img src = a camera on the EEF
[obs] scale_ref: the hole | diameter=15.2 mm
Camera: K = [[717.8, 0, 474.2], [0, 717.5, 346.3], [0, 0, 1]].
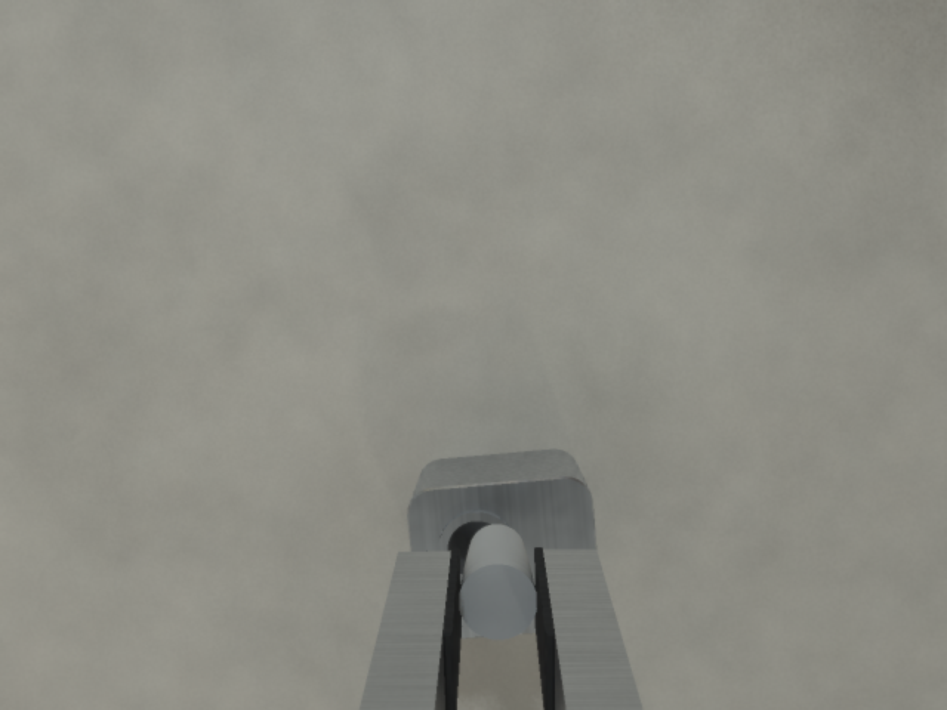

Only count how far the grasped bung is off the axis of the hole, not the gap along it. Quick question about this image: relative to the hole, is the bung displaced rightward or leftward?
It's displaced rightward.
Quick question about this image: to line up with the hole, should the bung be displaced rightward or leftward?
It should be displaced leftward.
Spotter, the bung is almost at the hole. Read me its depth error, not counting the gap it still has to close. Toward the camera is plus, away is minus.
+5.2 mm
